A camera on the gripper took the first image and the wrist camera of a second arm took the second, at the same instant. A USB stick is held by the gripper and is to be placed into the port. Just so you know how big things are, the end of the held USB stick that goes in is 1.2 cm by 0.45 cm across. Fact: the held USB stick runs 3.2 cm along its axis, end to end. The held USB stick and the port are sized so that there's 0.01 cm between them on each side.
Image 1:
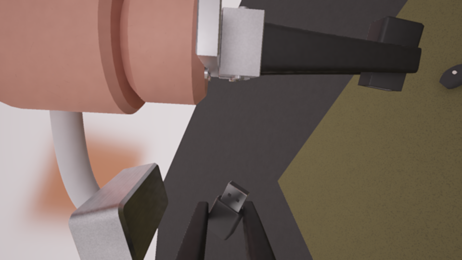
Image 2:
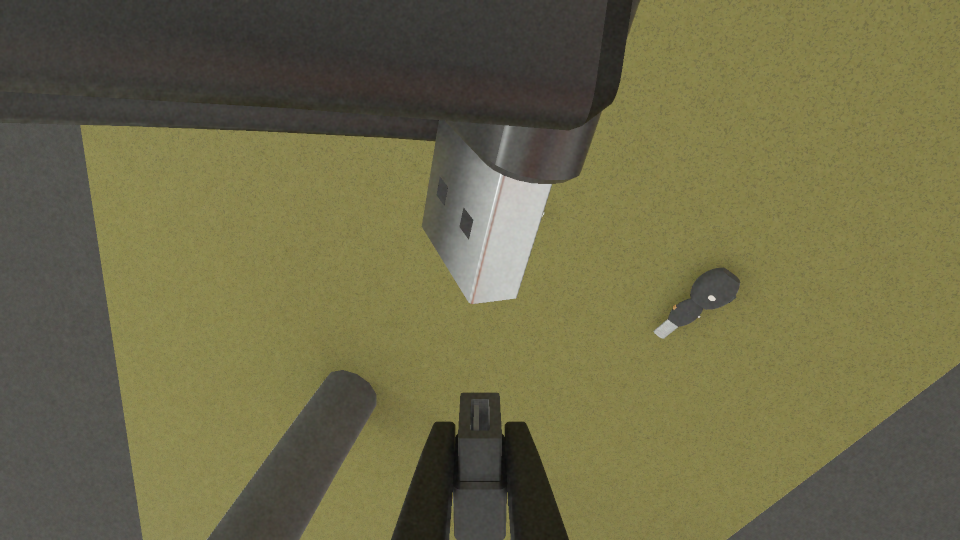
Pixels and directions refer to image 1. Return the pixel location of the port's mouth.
[378, 88]
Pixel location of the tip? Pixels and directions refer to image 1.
[239, 187]
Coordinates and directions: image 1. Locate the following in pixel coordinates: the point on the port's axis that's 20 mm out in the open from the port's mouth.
[368, 125]
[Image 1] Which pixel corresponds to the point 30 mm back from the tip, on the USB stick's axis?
[218, 228]
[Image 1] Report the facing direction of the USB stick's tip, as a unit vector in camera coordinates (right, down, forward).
[0.39, -0.86, -0.34]
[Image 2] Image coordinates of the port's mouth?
[479, 414]
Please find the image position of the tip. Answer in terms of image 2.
[465, 261]
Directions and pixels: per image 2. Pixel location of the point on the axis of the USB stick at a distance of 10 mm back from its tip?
[489, 158]
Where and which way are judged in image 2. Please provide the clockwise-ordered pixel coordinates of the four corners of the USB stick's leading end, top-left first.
[420, 227], [462, 225], [517, 300], [469, 306]
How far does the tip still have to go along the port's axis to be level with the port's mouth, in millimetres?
65 mm
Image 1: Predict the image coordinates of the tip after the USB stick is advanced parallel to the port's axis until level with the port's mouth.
[263, 65]
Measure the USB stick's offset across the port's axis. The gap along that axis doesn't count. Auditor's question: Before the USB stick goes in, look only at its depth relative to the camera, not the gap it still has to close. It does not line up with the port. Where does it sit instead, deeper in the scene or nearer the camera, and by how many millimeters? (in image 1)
Nearer the camera, 25 mm
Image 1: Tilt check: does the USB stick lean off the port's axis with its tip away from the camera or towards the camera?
towards
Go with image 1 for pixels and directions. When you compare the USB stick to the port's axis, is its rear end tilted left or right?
left
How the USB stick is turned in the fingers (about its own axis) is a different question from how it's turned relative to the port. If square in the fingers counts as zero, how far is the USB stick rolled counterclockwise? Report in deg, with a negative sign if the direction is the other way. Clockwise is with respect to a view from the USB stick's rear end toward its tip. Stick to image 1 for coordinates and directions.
28
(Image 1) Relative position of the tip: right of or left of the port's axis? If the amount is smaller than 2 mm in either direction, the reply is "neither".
left
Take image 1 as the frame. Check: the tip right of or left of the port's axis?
left
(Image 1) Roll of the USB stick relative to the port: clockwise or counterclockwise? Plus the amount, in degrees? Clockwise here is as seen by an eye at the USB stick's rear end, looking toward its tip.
counterclockwise, 26 deg
